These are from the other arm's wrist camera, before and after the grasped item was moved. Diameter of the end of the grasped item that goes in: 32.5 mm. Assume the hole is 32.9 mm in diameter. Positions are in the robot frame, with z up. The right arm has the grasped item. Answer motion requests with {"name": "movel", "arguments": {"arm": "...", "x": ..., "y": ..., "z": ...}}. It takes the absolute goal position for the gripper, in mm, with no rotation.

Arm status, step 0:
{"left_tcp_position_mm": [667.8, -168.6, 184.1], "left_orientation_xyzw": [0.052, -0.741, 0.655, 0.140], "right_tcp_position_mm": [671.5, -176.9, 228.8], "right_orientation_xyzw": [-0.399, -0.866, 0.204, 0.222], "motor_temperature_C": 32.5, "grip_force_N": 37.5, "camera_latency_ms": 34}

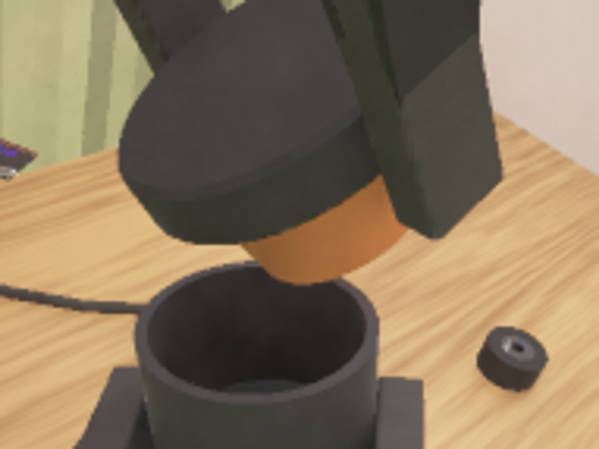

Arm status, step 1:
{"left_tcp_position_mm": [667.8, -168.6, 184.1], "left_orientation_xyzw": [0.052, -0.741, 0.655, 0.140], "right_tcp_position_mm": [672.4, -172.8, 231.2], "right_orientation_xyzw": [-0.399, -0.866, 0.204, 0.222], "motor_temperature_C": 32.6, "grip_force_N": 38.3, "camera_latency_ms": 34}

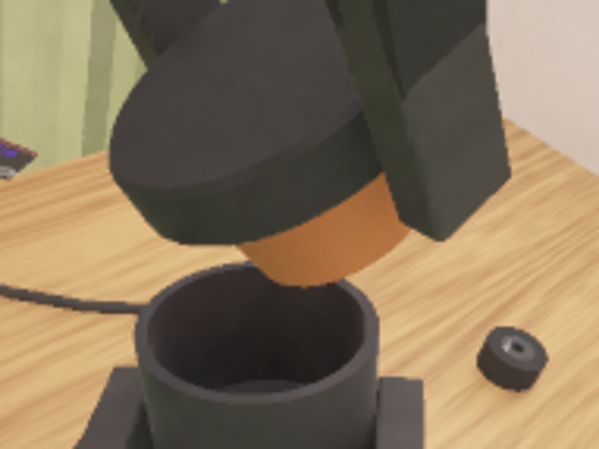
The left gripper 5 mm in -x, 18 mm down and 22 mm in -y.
{"name": "movel", "arguments": {"arm": "left", "x": 662.8, "y": -190.6, "z": 166.1}}
